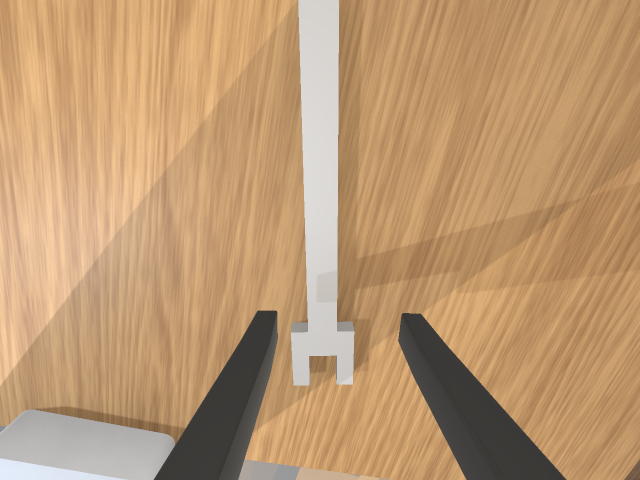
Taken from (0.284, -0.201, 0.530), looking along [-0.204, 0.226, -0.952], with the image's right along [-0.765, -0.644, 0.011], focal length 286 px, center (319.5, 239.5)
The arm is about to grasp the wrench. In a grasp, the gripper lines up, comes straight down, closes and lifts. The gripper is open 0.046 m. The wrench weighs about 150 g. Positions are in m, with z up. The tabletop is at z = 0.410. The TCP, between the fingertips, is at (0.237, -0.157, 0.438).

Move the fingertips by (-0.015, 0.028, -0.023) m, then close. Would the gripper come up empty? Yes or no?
No
